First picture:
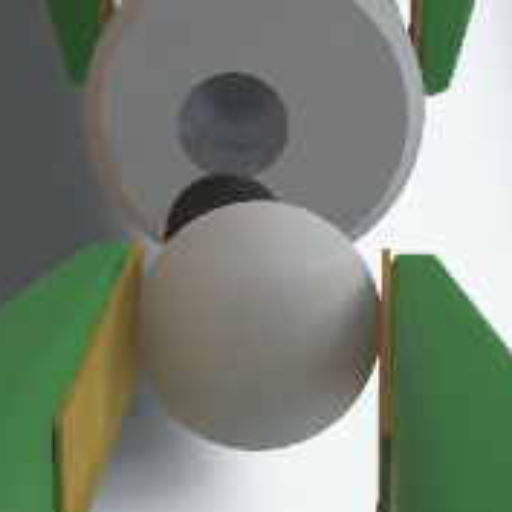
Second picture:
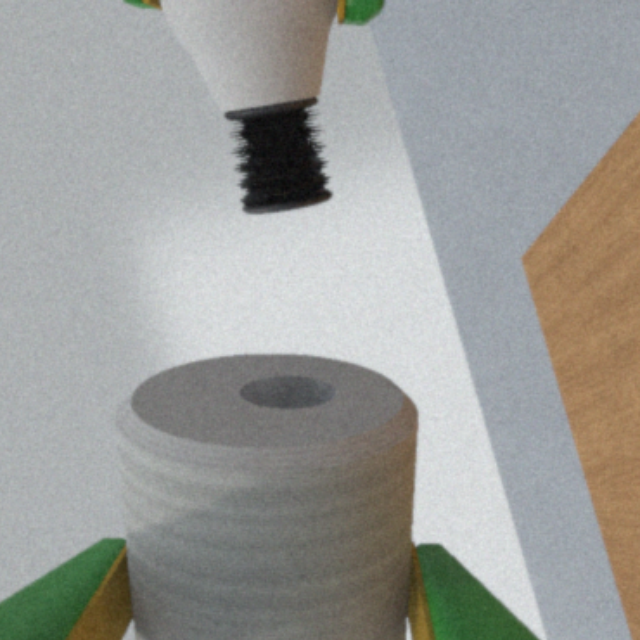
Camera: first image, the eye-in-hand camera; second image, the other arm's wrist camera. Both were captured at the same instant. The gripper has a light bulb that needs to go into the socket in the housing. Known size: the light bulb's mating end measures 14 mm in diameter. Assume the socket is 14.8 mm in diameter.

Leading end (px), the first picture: [223, 225]
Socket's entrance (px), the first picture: [233, 126]
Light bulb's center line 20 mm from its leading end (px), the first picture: [246, 289]
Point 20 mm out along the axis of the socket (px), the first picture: [226, 167]
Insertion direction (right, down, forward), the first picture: [-0.06, -0.24, 0.97]
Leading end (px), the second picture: [288, 205]
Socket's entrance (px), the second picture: [288, 391]
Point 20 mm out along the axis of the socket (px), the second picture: [287, 261]
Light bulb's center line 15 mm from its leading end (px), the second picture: [269, 96]
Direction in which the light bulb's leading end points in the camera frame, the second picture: [0.15, 0.91, 0.39]
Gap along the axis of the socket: 27.1 mm
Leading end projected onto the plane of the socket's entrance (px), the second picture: [289, 380]
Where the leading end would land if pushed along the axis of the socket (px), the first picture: [233, 162]

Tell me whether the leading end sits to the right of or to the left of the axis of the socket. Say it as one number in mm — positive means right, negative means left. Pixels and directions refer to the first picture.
0.8

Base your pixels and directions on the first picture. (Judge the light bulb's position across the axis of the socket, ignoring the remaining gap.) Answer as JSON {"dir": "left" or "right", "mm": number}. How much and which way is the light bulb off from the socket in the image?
{"dir": "right", "mm": 0.8}

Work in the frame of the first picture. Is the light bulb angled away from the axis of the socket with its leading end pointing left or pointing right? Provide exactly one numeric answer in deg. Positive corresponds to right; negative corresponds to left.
-10

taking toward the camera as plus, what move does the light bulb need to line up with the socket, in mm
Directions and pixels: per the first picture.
+4.9 mm

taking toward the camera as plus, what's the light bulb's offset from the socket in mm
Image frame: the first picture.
-4.9 mm
